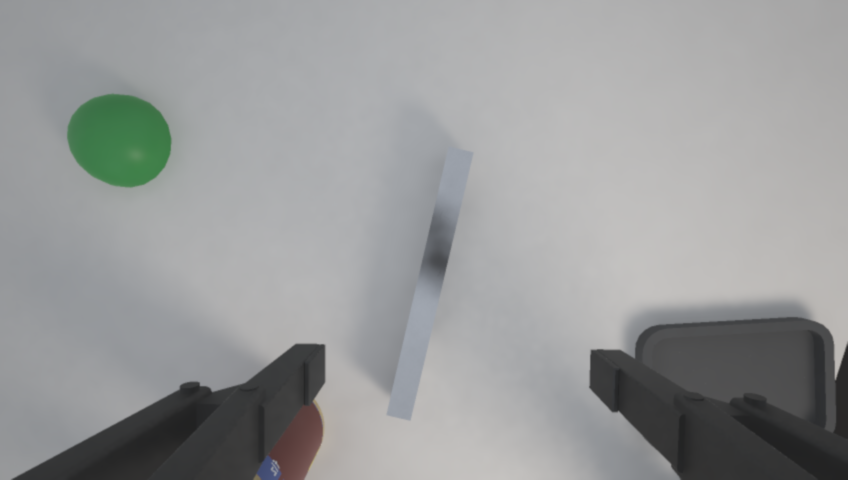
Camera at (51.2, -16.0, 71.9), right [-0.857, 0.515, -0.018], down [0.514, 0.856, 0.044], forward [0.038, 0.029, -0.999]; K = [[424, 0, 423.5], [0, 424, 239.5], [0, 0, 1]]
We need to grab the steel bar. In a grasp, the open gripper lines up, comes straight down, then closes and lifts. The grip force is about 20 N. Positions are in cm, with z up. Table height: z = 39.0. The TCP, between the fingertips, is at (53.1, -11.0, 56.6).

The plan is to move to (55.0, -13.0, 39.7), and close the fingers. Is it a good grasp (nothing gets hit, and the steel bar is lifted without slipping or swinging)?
Yes.

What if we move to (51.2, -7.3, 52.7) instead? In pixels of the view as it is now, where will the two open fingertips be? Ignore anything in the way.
(424, 381) and (635, 386)

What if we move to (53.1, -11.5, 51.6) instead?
(345, 318) and (544, 322)
